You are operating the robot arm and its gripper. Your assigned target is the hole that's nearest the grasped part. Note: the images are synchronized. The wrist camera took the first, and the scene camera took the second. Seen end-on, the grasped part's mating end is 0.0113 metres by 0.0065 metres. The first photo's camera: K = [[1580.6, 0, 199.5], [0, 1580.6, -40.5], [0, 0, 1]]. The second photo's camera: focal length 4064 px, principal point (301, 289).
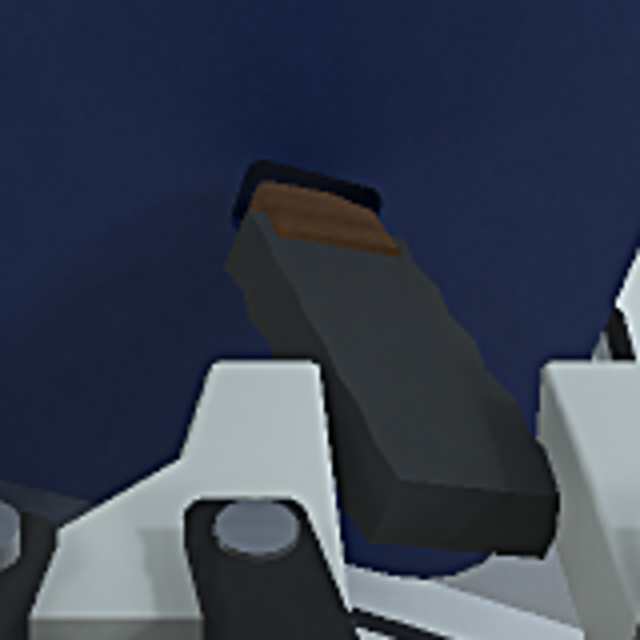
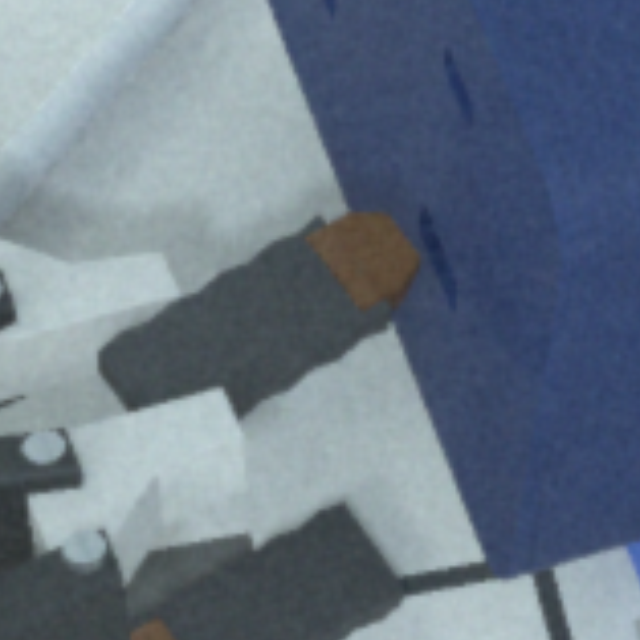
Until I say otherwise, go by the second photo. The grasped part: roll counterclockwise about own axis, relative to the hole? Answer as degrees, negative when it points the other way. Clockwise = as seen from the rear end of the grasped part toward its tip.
-4
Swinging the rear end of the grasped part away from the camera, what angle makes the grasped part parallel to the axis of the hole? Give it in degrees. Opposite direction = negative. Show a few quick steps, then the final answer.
If it were straight, the grasped part would be seen about 78° from end-on
It's seen about 71° from end-on
Its rear end leans 78 - 71 = 7° closer to the camera, so its tip points farther from the camera
=> 7
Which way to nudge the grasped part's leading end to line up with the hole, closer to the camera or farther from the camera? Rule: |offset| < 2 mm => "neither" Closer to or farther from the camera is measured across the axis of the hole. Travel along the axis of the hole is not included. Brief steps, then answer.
The second photo: tip at (402, 242), hole at (438, 258)
The first photo: tip at (289, 207), hole at (306, 211)
Let g be the gap along the axis, d the offset away from the second photo's camera, and s the offset downward in the second photo
s ≈ -2.8 mm
In the second photo it looks 3.5 mm out along the axis: 0.98 g + 0.21 d = 3.5
In the first photo it looks -1.4 mm across the axis (right is positive): -0.77 d + 0.63 s = -1.4
Solving: g = 3.7 mm, d = -0.5 mm
=> neither
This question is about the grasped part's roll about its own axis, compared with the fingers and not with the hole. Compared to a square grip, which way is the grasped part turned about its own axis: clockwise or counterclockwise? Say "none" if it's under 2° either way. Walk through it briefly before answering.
Across its tip, its midline runs from (384, 219) to (420, 266)
Square in the fingers, that would run from (384, 225) to (420, 259)
So it's rolled about 21° clockwise
=> Clockwise
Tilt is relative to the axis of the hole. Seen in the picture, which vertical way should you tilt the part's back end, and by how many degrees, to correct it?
Up, 15°
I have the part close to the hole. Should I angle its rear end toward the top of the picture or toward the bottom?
Top
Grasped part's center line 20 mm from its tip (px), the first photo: (376, 355)
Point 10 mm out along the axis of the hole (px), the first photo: (313, 271)
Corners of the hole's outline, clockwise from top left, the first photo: (251, 155), (386, 192), (359, 265), (226, 230)
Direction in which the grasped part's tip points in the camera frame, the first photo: [-0.27, -0.40, 0.88]
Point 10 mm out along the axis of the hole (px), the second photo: (354, 281)
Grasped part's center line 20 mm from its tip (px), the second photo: (256, 330)
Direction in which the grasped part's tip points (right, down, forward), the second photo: [0.82, -0.49, 0.30]
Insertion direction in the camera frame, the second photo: [0.95, -0.27, 0.18]
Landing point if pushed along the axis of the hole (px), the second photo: (432, 234)
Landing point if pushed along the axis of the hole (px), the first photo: (287, 187)
